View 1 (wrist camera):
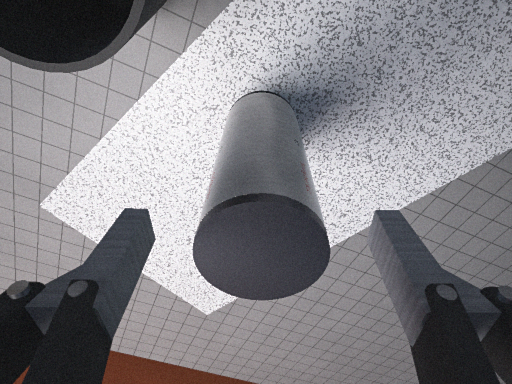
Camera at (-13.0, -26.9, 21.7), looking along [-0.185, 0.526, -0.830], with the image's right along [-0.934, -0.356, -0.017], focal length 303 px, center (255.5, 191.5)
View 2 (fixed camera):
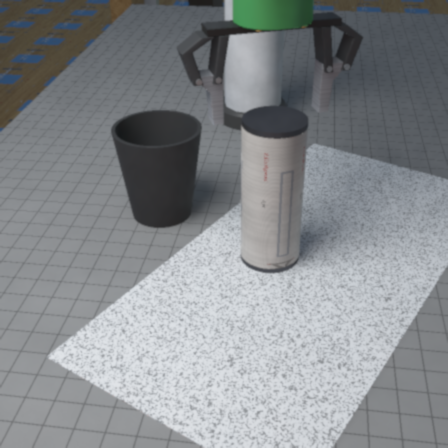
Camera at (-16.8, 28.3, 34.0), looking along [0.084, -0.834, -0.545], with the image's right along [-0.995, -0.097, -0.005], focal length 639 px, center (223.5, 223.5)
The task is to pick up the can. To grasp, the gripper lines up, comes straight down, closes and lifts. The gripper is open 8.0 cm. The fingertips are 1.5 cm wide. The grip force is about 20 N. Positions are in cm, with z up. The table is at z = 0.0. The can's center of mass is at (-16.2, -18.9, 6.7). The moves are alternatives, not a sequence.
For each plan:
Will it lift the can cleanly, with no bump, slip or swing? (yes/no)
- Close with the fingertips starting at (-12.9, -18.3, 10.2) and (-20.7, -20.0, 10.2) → yes
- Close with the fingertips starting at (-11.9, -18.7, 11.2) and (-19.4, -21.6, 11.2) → yes
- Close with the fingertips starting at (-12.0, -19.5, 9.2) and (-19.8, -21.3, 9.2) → yes
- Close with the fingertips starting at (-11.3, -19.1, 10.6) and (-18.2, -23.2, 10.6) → no
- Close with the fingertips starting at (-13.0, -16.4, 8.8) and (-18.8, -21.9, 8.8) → yes
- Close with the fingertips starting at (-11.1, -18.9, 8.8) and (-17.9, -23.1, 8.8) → no
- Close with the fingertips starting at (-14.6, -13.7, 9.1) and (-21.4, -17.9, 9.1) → no
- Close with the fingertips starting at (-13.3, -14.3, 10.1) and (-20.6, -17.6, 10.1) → no
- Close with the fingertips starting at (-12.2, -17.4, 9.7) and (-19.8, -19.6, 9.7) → yes
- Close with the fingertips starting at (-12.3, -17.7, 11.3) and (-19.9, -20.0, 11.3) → yes
